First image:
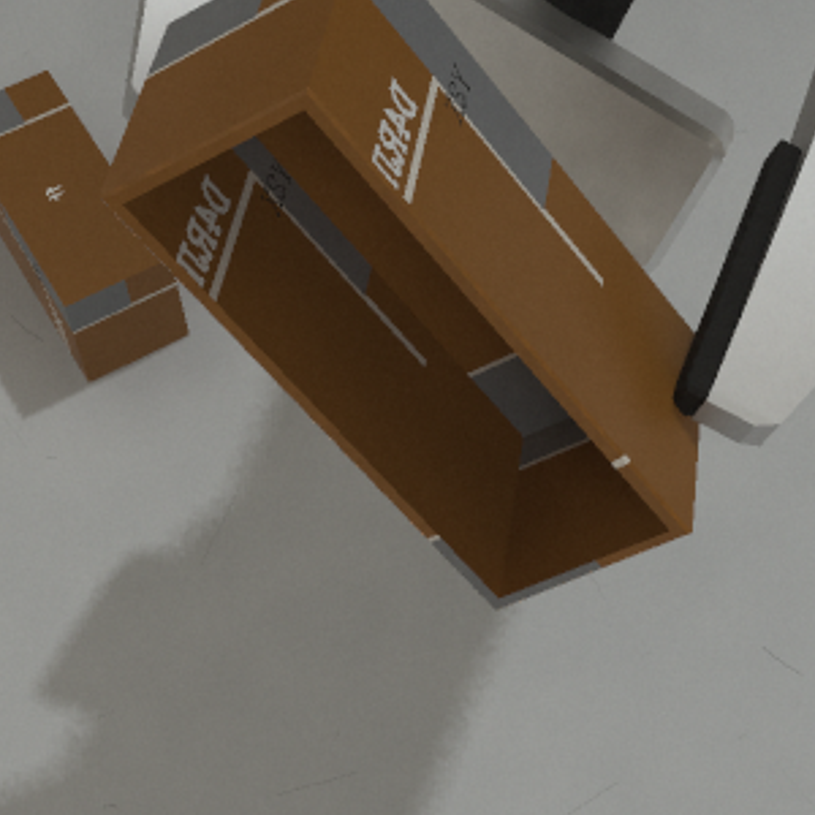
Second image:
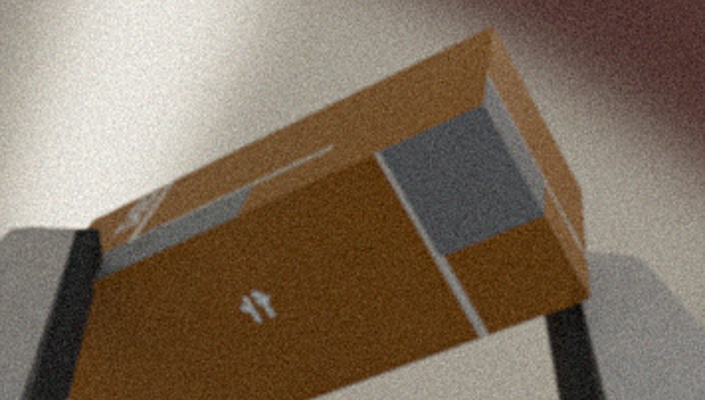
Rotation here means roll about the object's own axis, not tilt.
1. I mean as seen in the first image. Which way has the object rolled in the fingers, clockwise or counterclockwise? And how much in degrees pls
clockwise, 32°

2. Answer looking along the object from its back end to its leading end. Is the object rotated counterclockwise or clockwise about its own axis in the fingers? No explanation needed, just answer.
counterclockwise
